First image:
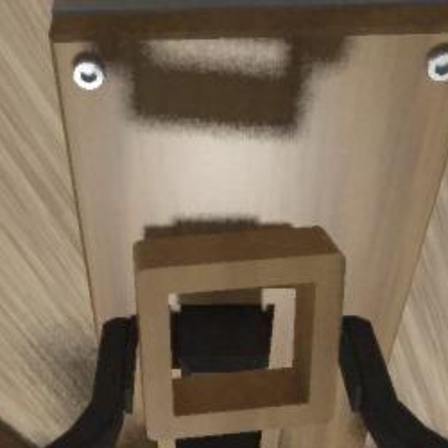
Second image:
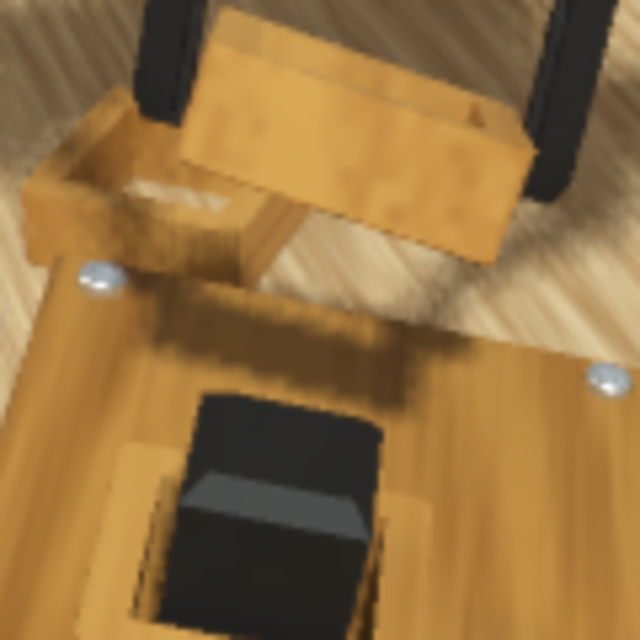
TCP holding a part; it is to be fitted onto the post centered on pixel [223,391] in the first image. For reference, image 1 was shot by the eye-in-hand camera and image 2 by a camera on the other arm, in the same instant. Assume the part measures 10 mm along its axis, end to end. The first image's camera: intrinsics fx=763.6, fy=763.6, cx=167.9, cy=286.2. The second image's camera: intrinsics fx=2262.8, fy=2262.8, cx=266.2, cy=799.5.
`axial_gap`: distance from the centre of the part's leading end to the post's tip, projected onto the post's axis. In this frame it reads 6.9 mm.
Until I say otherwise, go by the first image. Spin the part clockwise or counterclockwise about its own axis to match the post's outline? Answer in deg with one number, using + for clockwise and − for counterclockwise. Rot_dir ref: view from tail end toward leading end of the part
-1
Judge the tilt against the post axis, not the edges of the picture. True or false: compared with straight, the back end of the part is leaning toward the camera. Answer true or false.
true
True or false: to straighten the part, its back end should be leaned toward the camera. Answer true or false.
false
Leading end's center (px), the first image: (229, 317)
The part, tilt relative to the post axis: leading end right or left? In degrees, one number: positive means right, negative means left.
-8
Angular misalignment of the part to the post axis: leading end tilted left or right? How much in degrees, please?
Left, 8 degrees
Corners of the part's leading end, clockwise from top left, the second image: (191, 112), (475, 210), (494, 271), (171, 161)
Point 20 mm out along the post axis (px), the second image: (336, 218)
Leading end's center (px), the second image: (334, 187)
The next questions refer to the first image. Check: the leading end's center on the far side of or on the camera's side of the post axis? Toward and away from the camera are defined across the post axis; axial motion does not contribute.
Camera's side
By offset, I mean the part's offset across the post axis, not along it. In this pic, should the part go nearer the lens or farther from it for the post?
Farther
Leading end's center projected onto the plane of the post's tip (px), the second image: (319, 257)
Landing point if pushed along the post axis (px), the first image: (227, 283)
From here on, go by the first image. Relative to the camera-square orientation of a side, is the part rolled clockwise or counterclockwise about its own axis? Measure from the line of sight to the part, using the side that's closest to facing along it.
Clockwise
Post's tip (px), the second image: (288, 444)
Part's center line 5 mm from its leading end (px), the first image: (235, 334)
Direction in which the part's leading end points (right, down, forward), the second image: [-0.31, 0.86, 0.40]
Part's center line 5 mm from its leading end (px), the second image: (353, 129)
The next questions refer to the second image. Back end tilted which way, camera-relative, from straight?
Away from the camera.
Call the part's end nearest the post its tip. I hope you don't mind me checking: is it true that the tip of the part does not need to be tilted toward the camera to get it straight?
Yes
